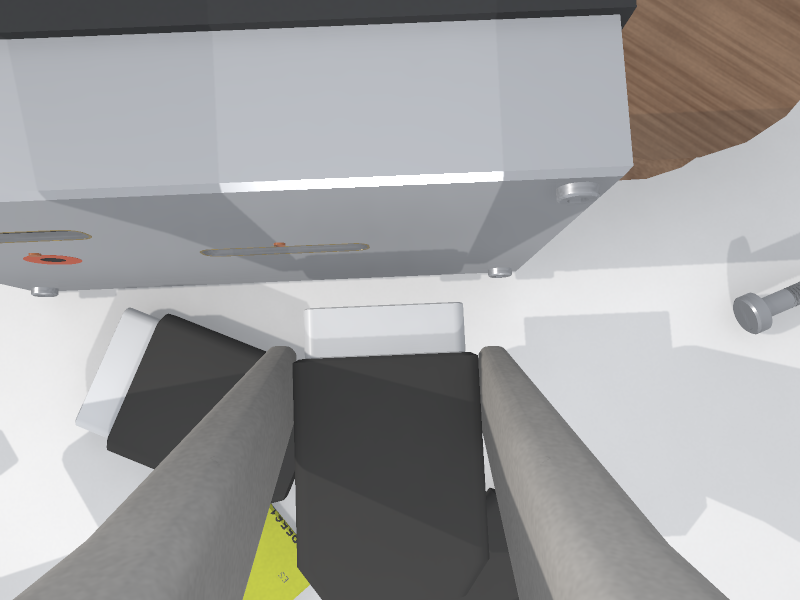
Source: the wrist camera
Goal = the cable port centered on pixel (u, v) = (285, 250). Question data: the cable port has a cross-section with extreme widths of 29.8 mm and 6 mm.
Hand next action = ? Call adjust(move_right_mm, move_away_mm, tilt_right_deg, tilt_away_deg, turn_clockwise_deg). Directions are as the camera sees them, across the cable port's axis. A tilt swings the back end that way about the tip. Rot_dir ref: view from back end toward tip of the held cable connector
adjust(-17.6, -1.5, 0, 0, 0)
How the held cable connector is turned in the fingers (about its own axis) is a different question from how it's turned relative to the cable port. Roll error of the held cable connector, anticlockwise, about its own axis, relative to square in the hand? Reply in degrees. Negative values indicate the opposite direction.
0
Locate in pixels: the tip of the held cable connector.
(383,306)
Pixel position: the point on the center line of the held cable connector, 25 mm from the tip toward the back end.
(388,443)
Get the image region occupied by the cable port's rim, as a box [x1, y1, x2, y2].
[202, 243, 367, 255]
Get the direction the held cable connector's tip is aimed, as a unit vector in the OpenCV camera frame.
[-0.04, -0.99, 0.11]
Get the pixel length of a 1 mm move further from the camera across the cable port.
1.2
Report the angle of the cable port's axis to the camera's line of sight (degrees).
79
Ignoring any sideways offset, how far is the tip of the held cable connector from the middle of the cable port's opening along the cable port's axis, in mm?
10.8 mm
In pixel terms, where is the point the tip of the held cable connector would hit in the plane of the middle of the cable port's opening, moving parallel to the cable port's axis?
(381,249)
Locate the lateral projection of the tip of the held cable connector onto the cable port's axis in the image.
(286,308)
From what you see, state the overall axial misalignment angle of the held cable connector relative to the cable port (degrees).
0
